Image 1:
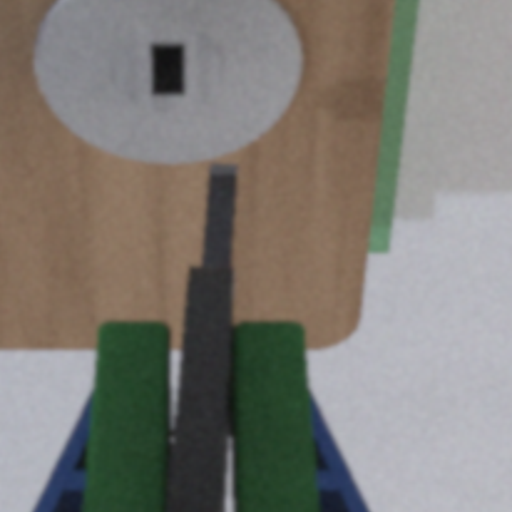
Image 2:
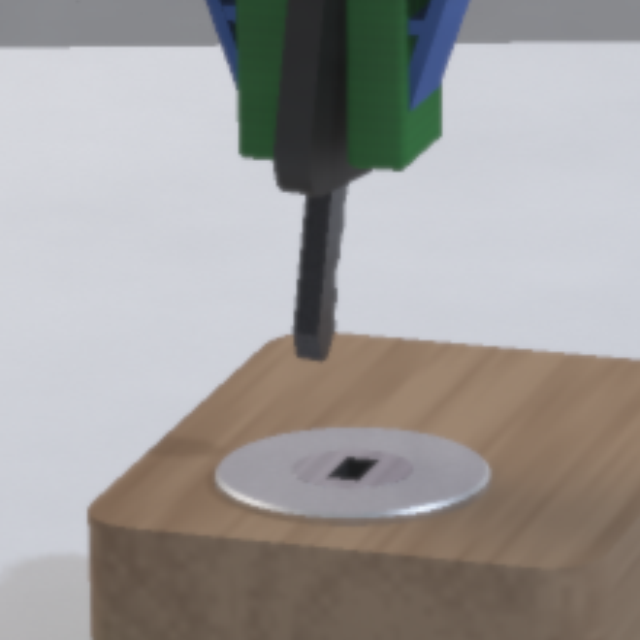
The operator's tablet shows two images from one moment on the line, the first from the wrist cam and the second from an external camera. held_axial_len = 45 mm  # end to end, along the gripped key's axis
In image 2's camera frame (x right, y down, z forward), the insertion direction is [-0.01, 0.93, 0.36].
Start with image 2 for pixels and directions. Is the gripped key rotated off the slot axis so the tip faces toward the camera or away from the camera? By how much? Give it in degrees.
Toward, 5°
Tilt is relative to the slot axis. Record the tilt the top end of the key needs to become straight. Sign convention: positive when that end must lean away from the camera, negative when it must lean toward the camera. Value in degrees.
-5°
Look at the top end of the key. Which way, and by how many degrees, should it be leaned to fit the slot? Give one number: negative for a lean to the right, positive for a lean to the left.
+6°
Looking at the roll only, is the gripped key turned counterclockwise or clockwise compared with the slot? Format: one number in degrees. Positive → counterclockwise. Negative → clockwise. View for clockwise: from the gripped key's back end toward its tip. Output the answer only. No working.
0
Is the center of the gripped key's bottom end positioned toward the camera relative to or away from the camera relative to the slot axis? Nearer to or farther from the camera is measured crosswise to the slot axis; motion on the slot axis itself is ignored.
Away
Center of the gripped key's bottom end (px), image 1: (224, 169)
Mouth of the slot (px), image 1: (168, 69)
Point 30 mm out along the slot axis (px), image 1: (160, 300)
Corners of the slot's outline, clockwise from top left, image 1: (150, 43), (184, 43), (185, 95), (152, 95)
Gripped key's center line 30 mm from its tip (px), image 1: (203, 457)
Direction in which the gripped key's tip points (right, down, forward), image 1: [0.07, -0.68, 0.73]
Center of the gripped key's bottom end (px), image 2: (312, 358)
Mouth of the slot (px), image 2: (352, 469)
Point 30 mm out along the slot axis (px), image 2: (350, 180)
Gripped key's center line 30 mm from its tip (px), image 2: (339, 63)
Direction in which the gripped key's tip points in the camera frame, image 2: [-0.11, 0.96, 0.27]
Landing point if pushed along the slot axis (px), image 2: (313, 449)
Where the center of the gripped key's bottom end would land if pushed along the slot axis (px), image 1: (222, 103)
